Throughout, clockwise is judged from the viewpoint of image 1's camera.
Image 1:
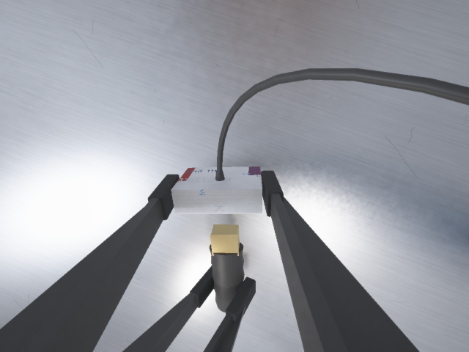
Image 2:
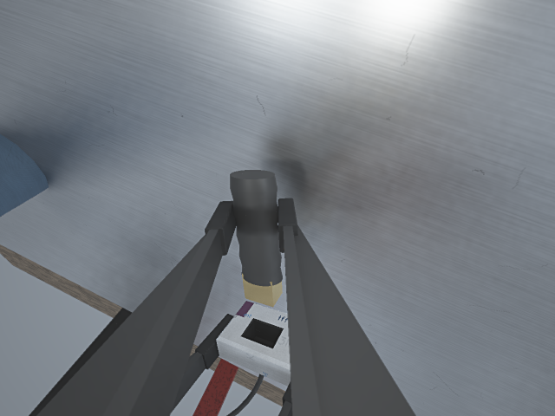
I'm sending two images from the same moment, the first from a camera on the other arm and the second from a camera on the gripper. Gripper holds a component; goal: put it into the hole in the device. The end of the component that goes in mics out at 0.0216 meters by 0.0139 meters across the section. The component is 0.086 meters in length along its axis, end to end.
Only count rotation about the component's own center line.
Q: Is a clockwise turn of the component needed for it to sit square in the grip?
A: yes
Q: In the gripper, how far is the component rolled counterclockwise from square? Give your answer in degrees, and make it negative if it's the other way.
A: 25
